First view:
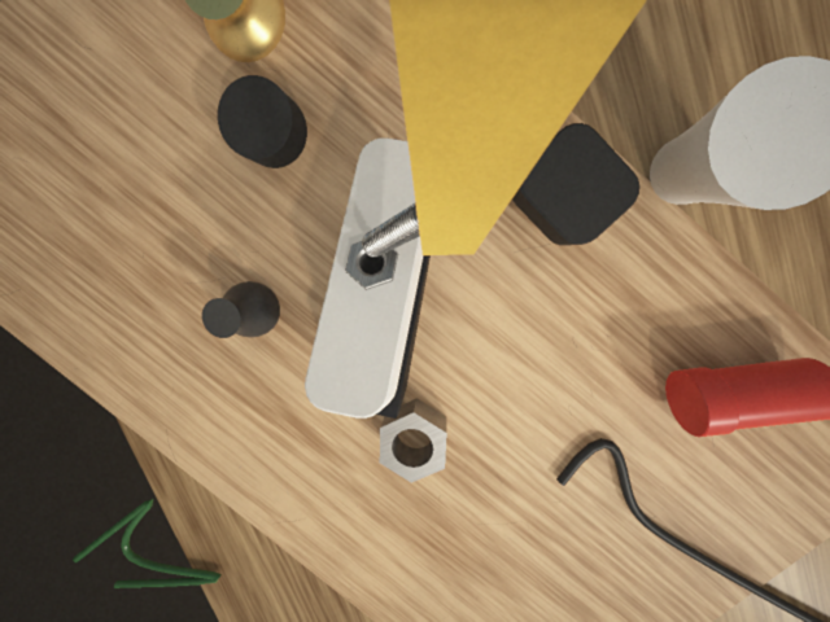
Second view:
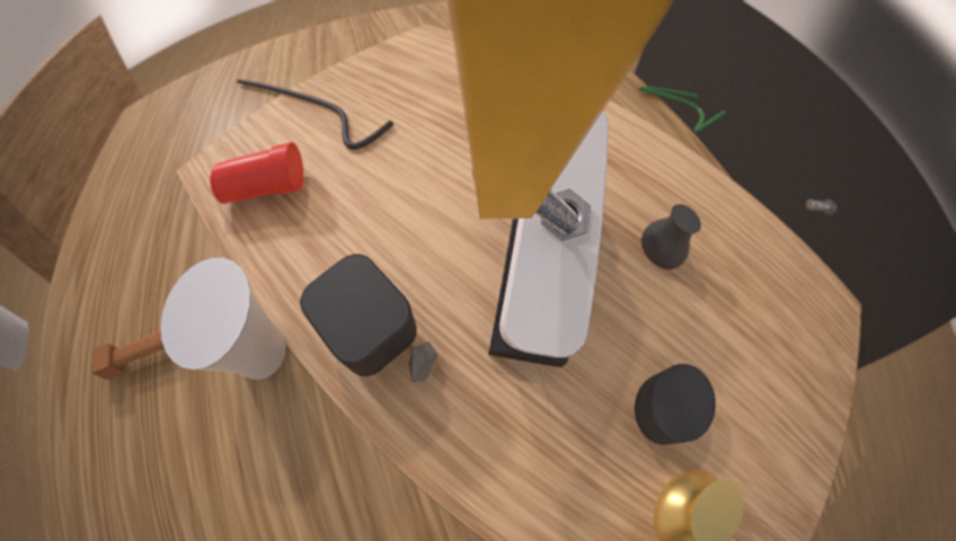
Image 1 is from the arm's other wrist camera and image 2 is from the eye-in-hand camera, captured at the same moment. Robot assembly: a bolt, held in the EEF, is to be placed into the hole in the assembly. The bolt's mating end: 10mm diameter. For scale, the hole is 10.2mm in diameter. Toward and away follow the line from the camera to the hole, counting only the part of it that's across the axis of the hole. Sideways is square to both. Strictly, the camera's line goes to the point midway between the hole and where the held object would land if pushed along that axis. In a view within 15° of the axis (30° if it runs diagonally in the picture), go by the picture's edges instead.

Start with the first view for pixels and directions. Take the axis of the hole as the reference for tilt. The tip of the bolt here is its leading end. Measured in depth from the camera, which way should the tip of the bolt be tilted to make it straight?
Toward the camera
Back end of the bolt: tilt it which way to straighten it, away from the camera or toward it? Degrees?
Away from the camera, 19°
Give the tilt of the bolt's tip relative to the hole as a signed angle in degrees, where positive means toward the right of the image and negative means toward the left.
-28°
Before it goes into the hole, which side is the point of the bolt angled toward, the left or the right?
It's angled toward the left.
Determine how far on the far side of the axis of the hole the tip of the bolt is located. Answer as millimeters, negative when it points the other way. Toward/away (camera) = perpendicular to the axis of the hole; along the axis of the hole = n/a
4.5
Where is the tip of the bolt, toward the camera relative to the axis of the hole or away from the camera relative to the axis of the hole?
Away
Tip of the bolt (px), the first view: [372, 244]
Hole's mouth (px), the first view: [371, 261]
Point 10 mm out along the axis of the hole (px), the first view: [367, 253]
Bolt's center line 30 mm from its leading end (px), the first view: [413, 222]
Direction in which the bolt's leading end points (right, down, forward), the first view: [-0.53, 0.08, 0.84]
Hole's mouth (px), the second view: [567, 212]
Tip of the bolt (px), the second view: [567, 222]
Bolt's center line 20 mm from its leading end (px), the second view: [546, 204]
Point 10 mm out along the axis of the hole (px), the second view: [572, 204]
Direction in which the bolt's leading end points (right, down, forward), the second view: [0.58, 0.19, 0.79]
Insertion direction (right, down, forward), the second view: [0.04, 0.16, 0.99]
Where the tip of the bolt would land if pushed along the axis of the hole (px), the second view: [565, 226]
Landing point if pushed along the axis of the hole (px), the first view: [374, 248]
